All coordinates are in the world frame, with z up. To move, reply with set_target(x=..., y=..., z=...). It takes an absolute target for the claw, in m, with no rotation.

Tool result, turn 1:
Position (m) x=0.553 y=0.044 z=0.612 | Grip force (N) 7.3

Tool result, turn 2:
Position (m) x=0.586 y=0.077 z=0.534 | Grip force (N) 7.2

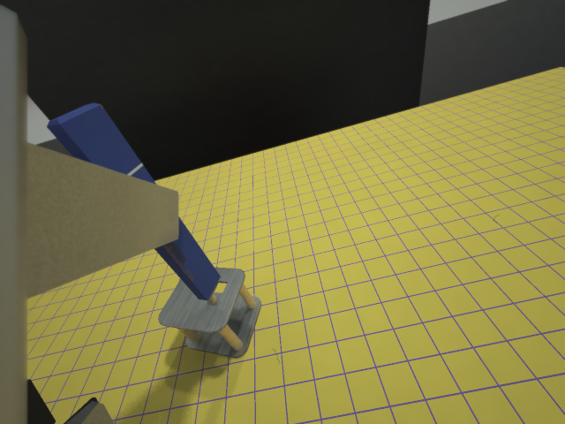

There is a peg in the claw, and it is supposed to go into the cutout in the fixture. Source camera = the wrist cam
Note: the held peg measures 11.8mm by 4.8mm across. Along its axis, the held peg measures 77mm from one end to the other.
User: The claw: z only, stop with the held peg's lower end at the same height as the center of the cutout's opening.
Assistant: set_target(x=0.586, y=0.077, z=0.521)
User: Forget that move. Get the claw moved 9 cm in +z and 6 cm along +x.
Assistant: set_target(x=0.646, y=0.077, z=0.624)
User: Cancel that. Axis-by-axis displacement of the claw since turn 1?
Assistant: x=0.033 y=0.033 z=-0.078
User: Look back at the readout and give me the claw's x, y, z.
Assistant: x=0.586 y=0.077 z=0.534
